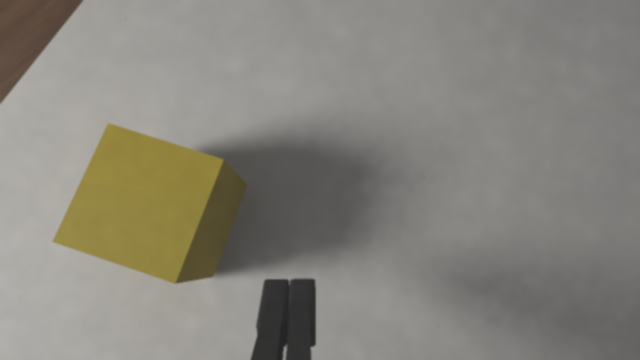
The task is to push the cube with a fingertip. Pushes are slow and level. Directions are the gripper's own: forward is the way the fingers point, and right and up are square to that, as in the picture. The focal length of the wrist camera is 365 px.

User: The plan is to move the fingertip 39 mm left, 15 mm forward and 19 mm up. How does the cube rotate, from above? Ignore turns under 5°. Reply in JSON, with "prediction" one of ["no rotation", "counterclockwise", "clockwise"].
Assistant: {"prediction": "no rotation"}

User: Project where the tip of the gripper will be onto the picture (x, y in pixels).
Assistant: (184, 221)

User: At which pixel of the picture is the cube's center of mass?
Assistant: (166, 208)

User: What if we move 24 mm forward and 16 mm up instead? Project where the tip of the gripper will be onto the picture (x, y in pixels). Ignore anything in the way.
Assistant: (292, 214)

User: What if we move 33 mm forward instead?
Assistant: (294, 234)

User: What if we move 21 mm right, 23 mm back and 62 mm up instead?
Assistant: (367, 152)

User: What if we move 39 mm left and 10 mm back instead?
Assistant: (170, 312)

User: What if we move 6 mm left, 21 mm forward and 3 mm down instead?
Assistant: (280, 257)
